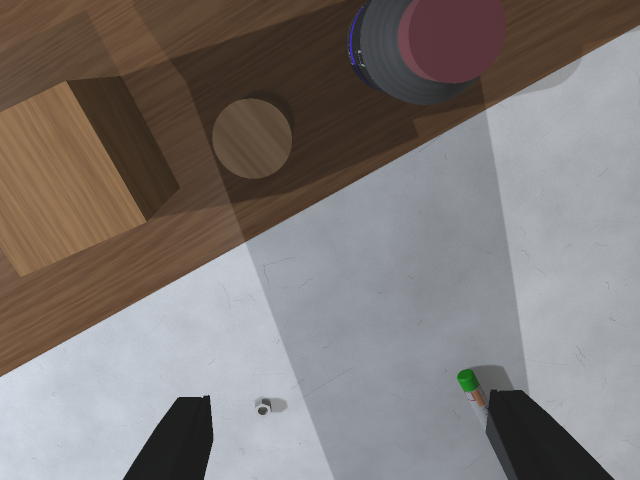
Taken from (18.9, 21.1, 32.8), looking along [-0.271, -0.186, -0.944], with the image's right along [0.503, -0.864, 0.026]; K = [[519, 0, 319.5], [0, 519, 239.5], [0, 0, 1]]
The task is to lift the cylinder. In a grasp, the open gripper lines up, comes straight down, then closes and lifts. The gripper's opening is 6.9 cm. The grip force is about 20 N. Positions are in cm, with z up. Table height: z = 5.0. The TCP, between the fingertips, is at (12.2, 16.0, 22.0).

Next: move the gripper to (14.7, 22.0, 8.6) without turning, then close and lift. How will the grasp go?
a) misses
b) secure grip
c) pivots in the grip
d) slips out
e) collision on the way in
b

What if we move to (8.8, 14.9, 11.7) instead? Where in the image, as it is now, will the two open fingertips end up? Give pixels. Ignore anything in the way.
(239, 333) and (389, 330)

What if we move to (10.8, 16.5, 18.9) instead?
(194, 377) and (415, 373)

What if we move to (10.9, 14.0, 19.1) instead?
(267, 412) and (485, 408)

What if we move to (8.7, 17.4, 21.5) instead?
(113, 477) and (366, 471)

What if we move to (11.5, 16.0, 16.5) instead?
(230, 328) and (425, 324)

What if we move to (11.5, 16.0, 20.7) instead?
(210, 402) and (458, 397)
